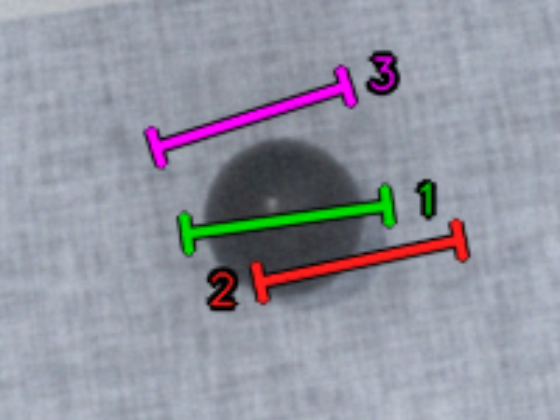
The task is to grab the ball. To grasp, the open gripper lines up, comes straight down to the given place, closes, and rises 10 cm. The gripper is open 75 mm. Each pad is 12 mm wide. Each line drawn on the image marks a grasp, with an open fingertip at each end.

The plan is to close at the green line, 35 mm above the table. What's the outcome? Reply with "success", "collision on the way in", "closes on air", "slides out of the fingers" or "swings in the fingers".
success
